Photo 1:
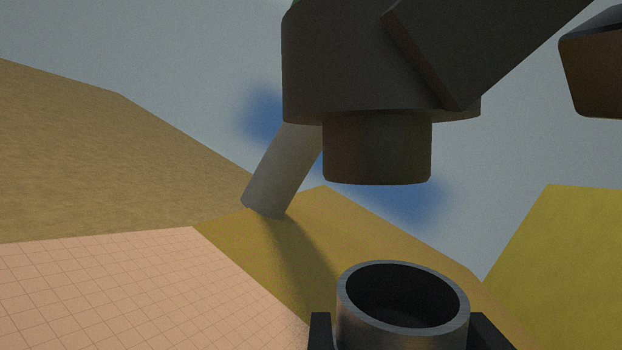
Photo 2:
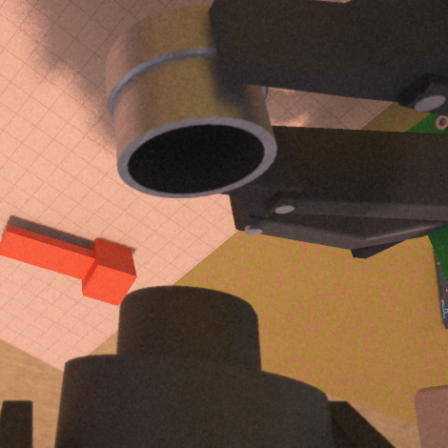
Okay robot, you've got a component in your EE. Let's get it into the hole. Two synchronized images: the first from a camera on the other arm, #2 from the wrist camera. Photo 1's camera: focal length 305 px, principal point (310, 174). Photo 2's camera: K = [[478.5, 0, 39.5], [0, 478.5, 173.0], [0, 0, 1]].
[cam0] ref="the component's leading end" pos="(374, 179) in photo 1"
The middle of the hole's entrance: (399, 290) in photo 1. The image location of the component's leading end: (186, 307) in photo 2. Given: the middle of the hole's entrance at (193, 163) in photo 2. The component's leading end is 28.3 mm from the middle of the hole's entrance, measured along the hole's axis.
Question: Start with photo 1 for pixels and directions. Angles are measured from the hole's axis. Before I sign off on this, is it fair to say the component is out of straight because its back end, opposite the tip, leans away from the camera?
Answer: Yes
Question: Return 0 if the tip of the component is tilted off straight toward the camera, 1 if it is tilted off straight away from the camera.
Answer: 0
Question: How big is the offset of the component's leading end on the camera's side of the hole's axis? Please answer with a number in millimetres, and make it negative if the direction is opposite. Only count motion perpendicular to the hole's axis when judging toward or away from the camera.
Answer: -0.1
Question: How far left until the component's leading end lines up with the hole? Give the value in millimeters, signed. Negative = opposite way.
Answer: -7.5
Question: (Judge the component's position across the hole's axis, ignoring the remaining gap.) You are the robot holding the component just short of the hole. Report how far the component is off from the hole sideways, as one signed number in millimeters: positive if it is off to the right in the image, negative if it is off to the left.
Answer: -7.5 mm
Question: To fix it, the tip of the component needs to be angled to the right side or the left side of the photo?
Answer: It needs to be angled to the left side.
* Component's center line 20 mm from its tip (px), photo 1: (375, 93)
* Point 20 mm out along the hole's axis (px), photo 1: (405, 215)
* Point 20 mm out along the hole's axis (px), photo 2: (207, 253)
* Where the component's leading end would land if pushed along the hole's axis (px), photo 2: (170, 179)
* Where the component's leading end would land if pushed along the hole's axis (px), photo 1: (369, 285)
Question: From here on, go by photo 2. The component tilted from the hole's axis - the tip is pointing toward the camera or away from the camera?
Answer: Away
